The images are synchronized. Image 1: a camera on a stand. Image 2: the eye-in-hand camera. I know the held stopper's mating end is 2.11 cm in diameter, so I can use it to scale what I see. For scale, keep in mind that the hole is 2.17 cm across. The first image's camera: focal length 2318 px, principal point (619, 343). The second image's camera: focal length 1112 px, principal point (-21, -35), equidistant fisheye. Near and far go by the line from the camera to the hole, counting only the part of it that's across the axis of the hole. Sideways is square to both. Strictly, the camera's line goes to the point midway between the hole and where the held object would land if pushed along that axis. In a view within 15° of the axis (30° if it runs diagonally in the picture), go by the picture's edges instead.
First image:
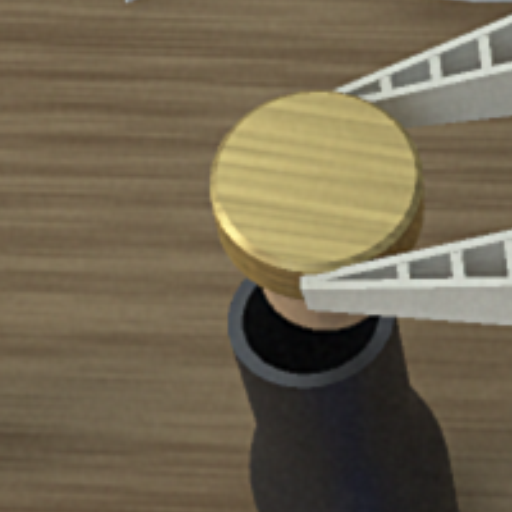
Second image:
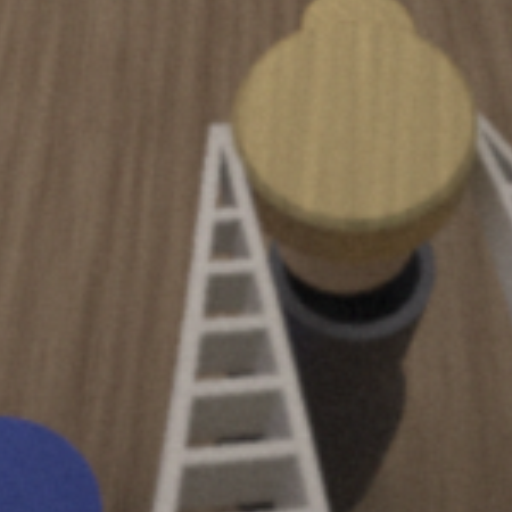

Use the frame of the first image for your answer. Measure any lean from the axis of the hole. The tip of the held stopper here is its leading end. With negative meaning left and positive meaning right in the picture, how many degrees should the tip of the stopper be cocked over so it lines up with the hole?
3.2°
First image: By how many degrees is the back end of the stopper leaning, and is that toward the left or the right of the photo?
3.2°, toward the right.
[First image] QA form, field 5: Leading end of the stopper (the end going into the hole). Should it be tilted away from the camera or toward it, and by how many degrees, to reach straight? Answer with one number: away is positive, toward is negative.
-6.5°
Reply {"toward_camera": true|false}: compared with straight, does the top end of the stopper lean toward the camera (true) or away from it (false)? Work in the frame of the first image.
{"toward_camera": true}
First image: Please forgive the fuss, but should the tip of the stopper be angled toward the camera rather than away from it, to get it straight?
Yes
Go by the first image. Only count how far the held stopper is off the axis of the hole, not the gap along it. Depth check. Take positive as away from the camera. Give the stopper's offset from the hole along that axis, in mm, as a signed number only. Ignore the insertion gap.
-5.2
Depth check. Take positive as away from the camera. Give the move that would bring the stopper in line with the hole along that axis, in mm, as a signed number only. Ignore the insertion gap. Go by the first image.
+5.2
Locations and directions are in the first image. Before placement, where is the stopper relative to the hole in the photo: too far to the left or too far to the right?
It's too far to the right.
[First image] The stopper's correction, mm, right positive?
-4.0 mm
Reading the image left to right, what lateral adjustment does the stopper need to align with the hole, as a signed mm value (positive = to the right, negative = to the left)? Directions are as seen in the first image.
-4.0 mm
